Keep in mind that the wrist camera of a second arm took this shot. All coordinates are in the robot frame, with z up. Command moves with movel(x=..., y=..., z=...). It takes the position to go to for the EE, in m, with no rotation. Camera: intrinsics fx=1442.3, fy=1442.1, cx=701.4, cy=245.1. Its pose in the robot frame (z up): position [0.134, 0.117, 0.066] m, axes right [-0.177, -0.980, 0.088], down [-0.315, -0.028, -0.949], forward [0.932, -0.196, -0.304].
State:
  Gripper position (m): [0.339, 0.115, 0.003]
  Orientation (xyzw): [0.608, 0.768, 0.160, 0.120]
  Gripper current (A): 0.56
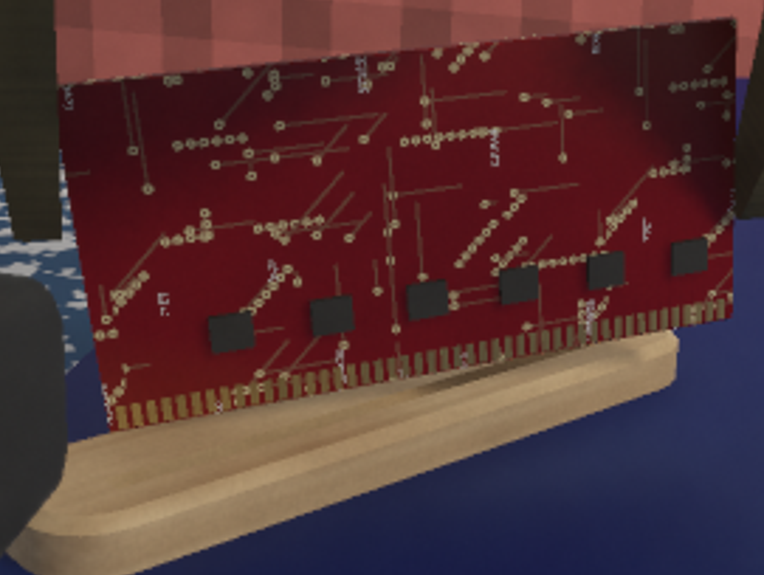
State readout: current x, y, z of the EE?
[0.339, 0.115, 0.003]
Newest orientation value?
[0.608, 0.768, 0.160, 0.120]
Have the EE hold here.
movel(x=0.339, y=0.115, z=0.003)
